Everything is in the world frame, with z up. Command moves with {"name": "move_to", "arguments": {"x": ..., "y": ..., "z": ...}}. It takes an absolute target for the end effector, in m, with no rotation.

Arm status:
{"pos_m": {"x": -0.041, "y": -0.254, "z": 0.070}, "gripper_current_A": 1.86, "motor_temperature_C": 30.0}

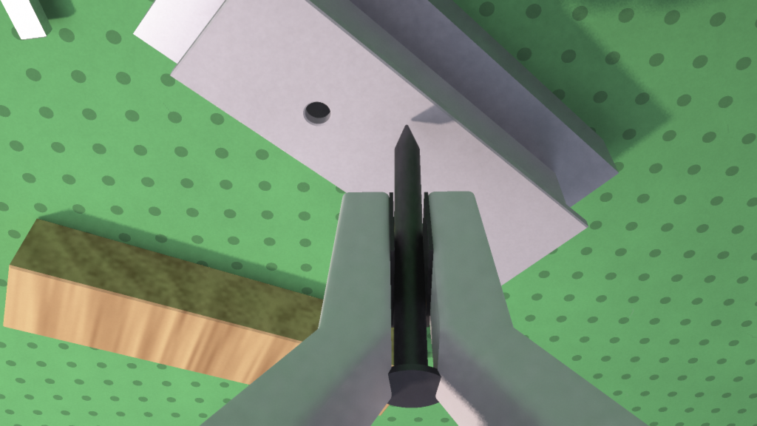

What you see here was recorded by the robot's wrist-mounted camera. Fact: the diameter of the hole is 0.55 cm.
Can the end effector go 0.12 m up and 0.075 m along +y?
{"name": "move_to", "arguments": {"x": -0.041, "y": -0.179, "z": 0.190}}
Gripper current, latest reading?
1.86 A
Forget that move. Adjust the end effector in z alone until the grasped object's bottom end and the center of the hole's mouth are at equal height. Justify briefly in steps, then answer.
Now at {"x": -0.041, "y": -0.254, "z": 0.070}
Move by {"x": 0.000, "y": 0.000, "z": -0.002}
x: -0.041 + 0.000 = -0.041
y: -0.254 + 0.000 = -0.254
z: 0.070 - 0.002 = 0.068
Answer: {"name": "move_to", "arguments": {"x": -0.041, "y": -0.254, "z": 0.068}}
